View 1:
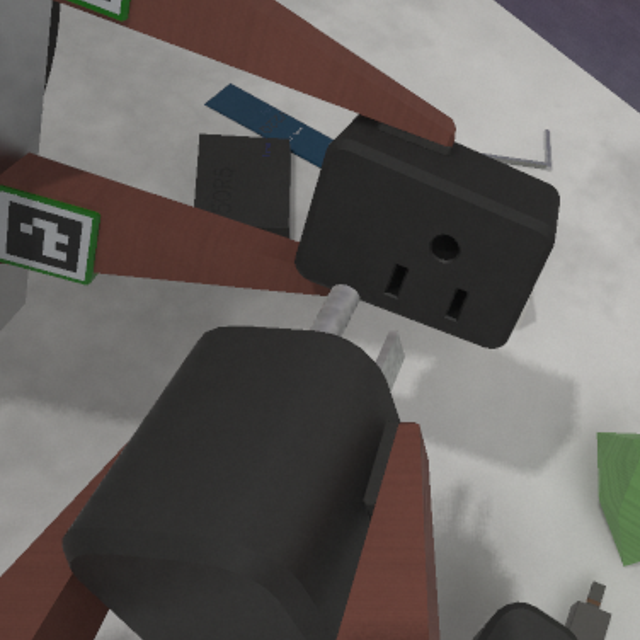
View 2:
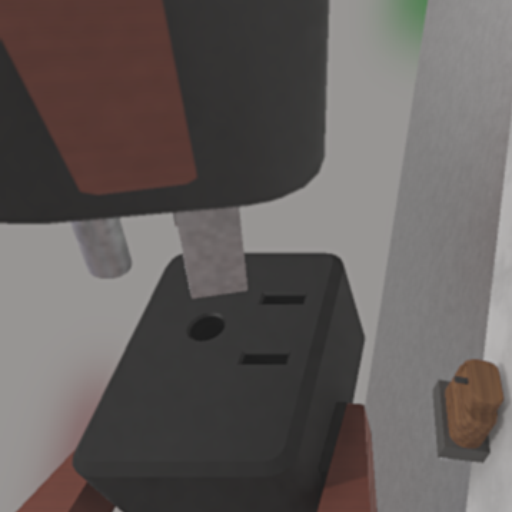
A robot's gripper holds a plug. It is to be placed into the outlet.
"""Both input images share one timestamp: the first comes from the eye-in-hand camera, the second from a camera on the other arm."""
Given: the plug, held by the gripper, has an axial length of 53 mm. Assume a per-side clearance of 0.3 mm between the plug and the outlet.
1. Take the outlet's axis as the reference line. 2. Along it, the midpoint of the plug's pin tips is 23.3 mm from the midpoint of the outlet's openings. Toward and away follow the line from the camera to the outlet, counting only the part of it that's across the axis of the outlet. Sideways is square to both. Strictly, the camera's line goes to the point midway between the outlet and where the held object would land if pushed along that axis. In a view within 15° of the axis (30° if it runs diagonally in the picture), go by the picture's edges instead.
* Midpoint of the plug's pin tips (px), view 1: (355, 318)
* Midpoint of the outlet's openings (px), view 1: (435, 273)
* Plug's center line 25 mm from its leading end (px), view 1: (297, 436)
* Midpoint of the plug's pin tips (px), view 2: (165, 261)
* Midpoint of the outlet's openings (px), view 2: (242, 326)
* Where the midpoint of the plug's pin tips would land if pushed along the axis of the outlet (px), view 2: (231, 372)
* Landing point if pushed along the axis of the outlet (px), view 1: (388, 257)
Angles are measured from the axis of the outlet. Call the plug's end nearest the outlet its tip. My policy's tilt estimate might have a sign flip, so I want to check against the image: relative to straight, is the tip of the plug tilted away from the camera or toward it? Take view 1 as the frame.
The tip is tilted toward the camera.
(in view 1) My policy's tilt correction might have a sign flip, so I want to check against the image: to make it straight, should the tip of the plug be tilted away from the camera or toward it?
The tip should be tilted away from the camera.
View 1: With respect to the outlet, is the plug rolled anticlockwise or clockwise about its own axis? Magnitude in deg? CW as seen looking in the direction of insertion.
26° anticlockwise
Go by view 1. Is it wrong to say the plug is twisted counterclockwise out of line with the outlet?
No
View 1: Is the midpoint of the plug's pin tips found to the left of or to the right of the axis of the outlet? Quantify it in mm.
9.2 mm left
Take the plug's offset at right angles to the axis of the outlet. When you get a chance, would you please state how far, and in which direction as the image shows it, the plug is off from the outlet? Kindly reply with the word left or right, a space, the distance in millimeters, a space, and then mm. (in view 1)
left 9.2 mm
